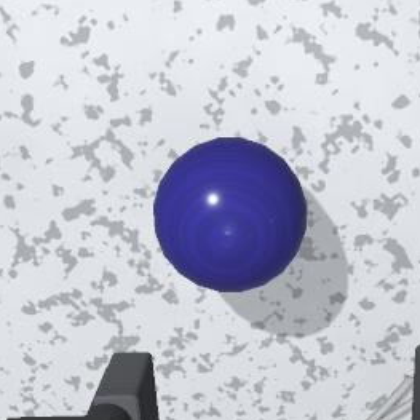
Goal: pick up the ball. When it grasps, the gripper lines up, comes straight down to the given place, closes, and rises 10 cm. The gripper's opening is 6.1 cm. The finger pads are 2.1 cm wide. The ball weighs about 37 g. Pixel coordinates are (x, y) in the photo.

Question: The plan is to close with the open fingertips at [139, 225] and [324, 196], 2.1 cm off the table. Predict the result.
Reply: It's held firmly, and lifts cleanly.
